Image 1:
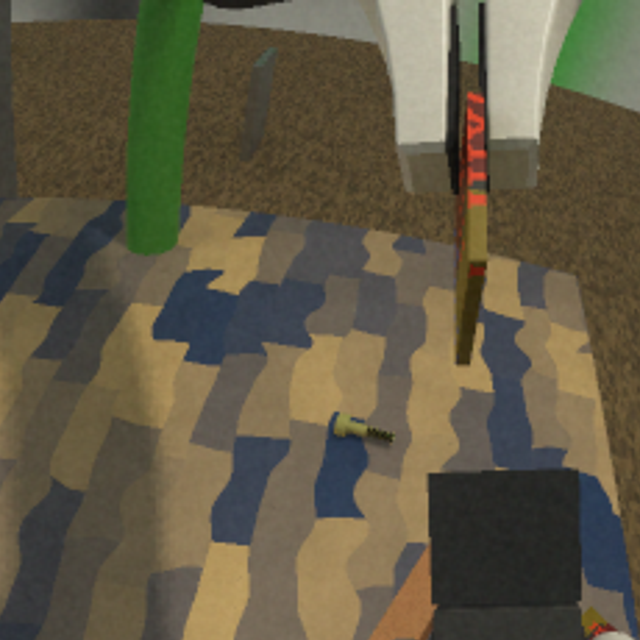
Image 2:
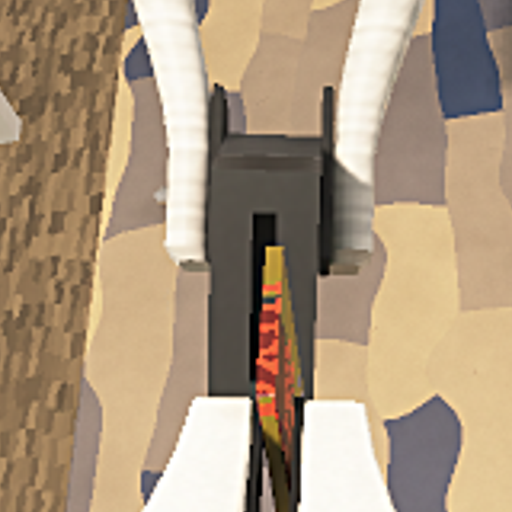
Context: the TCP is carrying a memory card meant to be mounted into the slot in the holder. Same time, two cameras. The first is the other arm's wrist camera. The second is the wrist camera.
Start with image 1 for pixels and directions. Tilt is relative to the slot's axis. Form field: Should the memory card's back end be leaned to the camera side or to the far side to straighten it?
The back end should be leaned 18.5° to the camera side.

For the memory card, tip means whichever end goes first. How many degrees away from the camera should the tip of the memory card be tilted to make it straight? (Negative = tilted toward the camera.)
18.5°

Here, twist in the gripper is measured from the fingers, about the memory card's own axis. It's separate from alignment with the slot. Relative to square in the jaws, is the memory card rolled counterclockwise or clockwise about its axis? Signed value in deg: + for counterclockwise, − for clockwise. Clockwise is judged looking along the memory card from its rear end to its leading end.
8.0

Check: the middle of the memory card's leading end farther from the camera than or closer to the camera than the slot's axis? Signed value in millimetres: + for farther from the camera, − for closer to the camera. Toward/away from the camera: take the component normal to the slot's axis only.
-2

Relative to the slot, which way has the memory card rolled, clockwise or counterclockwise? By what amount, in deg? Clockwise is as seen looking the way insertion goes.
8.1° counterclockwise

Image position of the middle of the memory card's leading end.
(469, 319)

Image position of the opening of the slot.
(504, 481)

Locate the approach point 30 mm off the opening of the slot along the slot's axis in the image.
(498, 259)

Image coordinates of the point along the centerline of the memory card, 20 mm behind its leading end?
(468, 206)

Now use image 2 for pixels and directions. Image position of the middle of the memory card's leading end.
(285, 324)

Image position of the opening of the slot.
(262, 298)

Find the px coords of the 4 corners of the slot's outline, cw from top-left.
(252, 212), (277, 213), (272, 382), (248, 382)

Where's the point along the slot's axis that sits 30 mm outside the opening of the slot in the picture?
(252, 356)

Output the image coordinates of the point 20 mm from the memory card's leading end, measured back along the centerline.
(281, 416)

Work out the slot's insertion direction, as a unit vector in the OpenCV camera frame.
[-0.01, -0.25, 0.97]

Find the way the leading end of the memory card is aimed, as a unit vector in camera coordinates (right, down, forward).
[-0.01, -0.54, 0.84]

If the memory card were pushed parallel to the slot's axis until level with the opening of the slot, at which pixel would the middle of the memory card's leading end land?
(289, 286)

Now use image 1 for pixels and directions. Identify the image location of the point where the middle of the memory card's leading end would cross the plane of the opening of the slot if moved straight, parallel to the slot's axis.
(473, 481)

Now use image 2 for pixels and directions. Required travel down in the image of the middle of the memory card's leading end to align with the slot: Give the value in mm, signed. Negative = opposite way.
2

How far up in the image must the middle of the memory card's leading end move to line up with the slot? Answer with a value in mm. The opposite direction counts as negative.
-2
